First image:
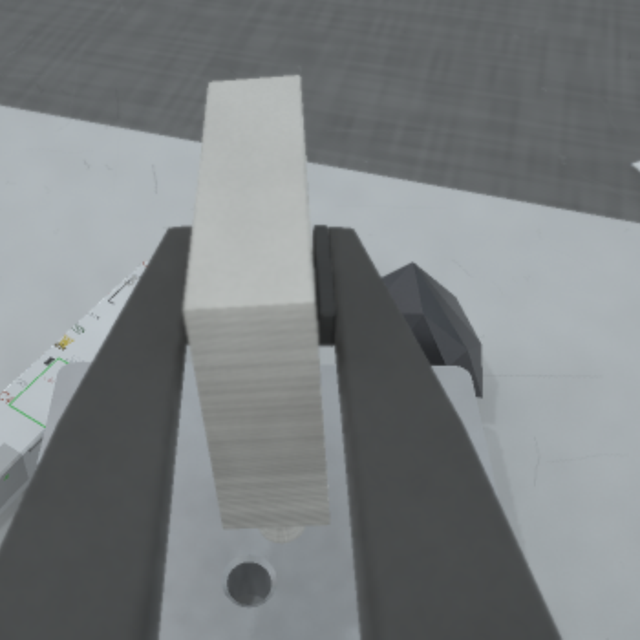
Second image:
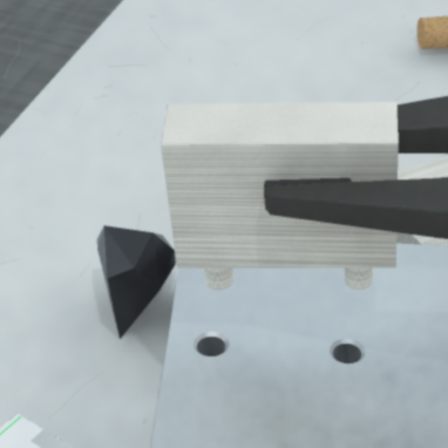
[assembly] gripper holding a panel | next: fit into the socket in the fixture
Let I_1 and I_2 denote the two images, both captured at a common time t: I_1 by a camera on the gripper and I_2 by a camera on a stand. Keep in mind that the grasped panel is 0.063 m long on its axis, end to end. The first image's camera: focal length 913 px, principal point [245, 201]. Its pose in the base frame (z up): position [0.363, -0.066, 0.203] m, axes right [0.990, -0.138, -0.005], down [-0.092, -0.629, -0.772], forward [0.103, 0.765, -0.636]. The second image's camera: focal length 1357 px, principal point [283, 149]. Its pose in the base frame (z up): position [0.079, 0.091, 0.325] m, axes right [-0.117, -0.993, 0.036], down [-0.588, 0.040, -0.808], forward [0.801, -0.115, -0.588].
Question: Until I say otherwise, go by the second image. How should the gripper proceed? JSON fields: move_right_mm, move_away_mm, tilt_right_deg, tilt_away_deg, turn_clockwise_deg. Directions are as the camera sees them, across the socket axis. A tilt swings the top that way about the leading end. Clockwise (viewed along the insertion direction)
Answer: {"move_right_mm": -2.0, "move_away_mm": -6.1, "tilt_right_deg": 4, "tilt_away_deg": 5, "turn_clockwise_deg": 0}
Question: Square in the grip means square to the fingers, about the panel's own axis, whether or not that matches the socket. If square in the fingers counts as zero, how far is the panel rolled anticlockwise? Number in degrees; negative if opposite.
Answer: 0
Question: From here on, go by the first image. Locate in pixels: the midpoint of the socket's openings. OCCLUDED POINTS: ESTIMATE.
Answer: [250, 487]
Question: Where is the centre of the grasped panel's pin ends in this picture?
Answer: [280, 432]
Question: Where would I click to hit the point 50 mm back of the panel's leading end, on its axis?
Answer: [258, 233]
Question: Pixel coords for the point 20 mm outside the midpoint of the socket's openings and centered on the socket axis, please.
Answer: [250, 431]
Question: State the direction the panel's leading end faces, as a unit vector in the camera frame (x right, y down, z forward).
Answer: [0.10, 0.81, 0.57]
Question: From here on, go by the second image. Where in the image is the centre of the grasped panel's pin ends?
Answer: [289, 280]
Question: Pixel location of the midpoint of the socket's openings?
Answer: [279, 347]
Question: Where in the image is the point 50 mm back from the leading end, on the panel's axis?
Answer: [282, 157]
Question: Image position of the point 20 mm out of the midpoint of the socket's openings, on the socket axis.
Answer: [281, 299]
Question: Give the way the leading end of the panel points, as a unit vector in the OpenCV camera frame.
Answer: [0.04, 0.75, 0.66]
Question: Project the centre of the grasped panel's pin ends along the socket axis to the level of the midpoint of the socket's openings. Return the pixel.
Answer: [286, 334]
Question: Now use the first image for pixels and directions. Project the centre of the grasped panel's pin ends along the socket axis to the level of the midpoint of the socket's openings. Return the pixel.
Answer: [278, 495]
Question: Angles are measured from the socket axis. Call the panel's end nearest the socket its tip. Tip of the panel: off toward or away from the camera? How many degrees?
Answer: Toward, 4°
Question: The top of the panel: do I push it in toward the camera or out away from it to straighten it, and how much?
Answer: In toward the camera, 4 degrees
